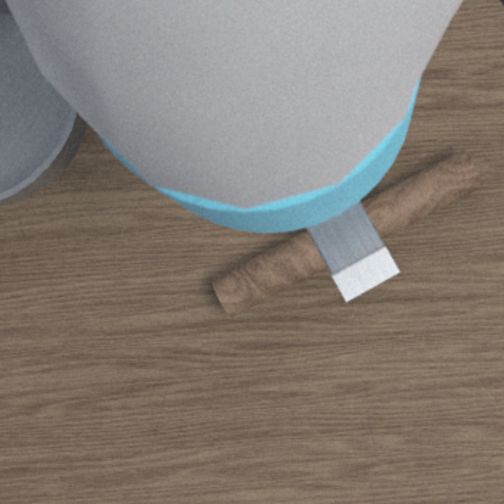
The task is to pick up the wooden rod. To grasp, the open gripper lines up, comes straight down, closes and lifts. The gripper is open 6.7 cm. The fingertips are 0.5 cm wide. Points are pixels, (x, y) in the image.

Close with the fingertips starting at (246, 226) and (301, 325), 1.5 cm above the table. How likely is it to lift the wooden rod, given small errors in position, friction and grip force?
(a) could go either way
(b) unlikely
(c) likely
c
